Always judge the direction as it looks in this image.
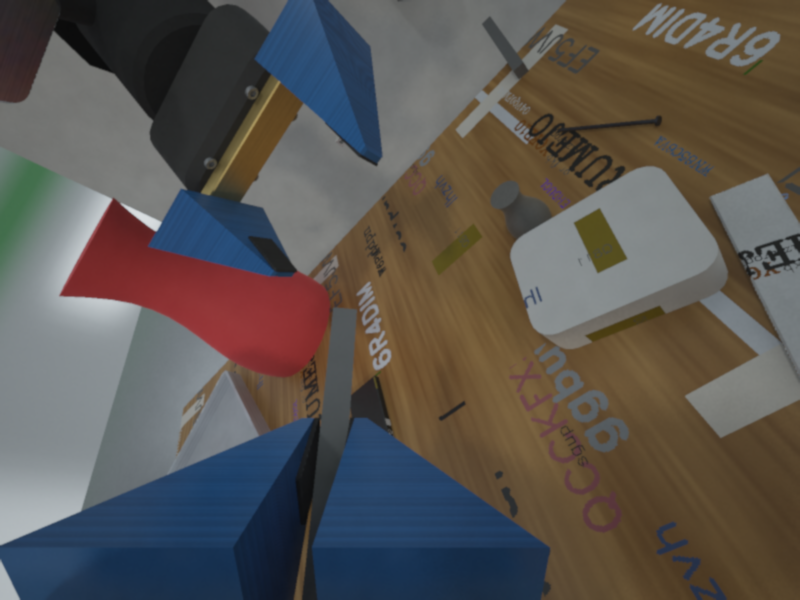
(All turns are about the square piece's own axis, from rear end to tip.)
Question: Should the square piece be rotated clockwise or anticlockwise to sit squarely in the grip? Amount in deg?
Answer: anticlockwise, 10.3 degrees
